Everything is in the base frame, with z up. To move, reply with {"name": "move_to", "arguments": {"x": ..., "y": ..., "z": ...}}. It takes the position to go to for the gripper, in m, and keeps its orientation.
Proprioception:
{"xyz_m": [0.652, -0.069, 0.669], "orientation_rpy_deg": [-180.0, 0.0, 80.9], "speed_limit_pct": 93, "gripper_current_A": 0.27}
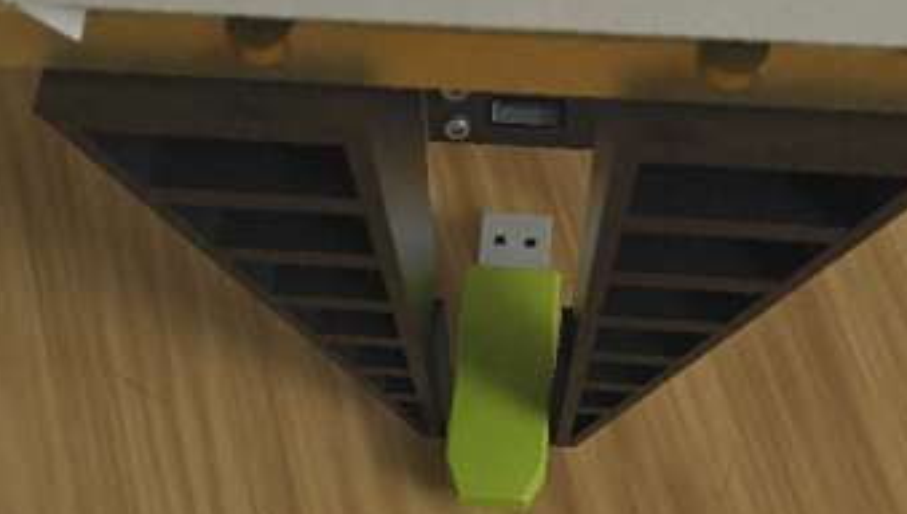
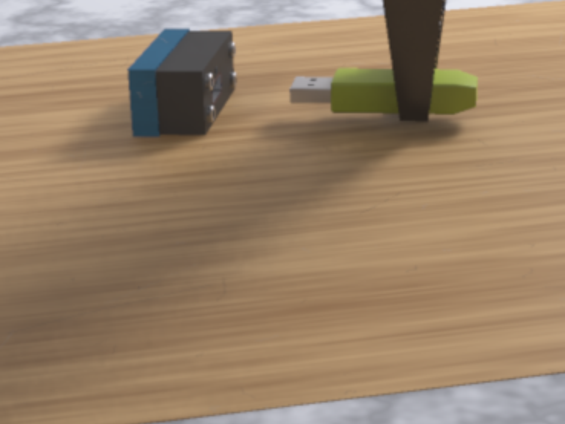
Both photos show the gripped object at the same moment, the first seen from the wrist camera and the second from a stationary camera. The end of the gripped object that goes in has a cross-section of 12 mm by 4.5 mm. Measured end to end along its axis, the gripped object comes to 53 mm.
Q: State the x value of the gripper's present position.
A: 0.652
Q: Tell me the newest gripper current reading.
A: 0.27 A
